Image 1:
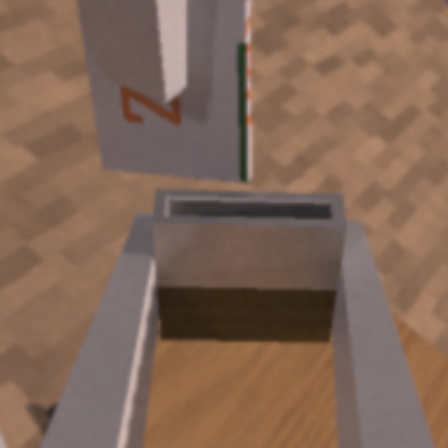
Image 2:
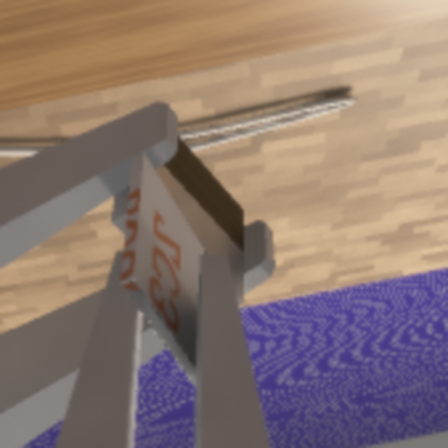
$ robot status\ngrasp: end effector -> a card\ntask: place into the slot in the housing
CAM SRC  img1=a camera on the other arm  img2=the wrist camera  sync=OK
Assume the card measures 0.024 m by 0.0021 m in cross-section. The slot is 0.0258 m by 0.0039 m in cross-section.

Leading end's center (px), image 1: (176, 173)
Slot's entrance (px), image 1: (249, 207)
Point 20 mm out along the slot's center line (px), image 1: (254, 97)
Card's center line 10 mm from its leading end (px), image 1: (172, 119)
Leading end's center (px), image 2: (172, 208)
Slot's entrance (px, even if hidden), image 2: (180, 263)
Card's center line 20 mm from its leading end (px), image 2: (168, 284)
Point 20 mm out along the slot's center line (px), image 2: (175, 345)
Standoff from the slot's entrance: 0.8 mm
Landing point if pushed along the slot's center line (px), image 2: (172, 205)
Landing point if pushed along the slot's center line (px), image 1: (177, 177)
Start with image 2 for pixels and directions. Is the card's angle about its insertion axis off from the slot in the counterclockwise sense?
No.
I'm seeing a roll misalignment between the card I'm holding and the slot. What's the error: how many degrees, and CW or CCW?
10° CW
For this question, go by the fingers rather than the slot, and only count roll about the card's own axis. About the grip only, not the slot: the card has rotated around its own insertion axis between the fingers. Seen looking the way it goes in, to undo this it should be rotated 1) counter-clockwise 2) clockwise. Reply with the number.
2
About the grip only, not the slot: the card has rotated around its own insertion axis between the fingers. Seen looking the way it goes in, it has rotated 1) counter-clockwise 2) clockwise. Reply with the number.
1
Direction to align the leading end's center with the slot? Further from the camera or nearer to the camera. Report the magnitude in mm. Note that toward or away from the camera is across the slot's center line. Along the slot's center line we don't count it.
Further, 13.7 mm
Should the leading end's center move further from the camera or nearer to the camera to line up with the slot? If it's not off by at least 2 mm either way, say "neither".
Further
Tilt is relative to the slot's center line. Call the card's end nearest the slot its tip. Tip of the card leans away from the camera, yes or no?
Yes
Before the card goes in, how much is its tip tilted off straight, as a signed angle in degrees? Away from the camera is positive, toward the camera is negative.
+4°
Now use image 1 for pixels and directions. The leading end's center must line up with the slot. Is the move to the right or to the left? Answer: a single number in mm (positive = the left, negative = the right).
-11.6
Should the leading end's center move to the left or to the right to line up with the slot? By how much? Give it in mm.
Right, 11.6 mm
